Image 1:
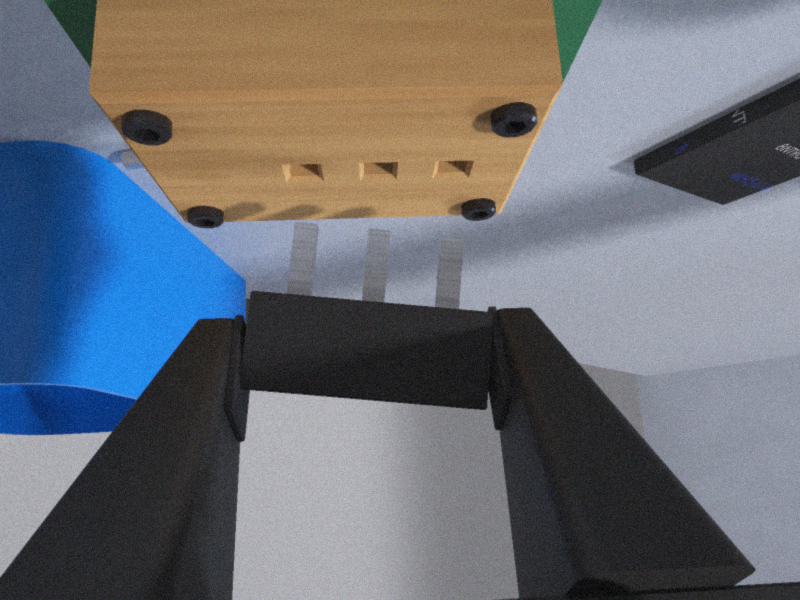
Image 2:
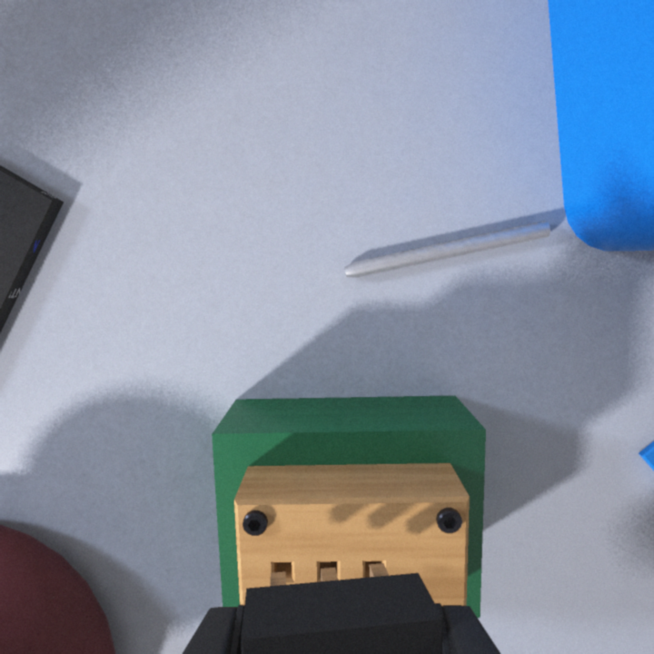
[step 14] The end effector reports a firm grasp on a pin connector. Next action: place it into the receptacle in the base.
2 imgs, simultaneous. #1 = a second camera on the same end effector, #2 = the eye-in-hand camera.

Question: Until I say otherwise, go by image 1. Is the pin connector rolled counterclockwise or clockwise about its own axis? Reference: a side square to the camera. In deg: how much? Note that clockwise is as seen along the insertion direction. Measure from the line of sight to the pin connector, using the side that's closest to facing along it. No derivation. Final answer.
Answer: 1° counterclockwise
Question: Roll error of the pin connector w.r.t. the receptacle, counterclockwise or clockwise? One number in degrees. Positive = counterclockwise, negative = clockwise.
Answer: 0
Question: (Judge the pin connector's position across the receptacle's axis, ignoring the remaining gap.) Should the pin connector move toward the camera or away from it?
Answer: toward
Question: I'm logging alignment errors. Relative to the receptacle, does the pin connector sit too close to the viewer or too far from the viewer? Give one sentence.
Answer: It sits too far from the viewer.
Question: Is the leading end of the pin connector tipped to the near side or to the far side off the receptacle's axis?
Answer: Near side
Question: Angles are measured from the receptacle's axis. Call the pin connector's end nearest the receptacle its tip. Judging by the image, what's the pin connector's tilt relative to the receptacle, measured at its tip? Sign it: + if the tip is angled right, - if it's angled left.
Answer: 7°
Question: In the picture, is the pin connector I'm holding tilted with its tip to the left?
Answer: No
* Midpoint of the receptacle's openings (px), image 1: (378, 171)
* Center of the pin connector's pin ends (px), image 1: (379, 232)
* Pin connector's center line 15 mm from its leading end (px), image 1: (371, 322)
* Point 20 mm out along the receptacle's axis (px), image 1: (383, 291)
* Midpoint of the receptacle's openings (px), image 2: (328, 571)
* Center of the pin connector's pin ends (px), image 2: (328, 575)
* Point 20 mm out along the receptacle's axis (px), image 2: (327, 633)
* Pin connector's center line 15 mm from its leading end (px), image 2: (336, 616)
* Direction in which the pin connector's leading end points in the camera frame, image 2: [-0.11, -0.03, 0.99]
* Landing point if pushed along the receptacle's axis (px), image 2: (328, 553)
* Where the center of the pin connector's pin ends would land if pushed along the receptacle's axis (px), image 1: (377, 185)
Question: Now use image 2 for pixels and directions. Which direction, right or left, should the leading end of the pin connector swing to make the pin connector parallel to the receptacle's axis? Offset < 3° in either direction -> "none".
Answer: Right
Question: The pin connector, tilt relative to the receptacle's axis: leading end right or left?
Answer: Left
